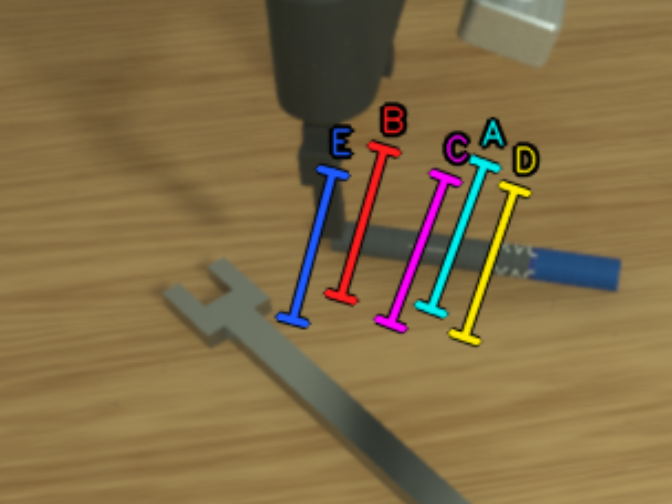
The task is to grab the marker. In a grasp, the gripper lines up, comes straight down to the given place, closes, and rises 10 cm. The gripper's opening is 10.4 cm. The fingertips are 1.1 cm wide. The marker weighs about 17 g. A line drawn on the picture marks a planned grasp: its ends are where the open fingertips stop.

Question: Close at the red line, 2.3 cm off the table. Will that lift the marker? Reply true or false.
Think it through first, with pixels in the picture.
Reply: Open fingertips: (341, 296) and (384, 149)
Way in: clear.
Between the pads: nothing. They close 0.7 cm short of it.
Answer: false
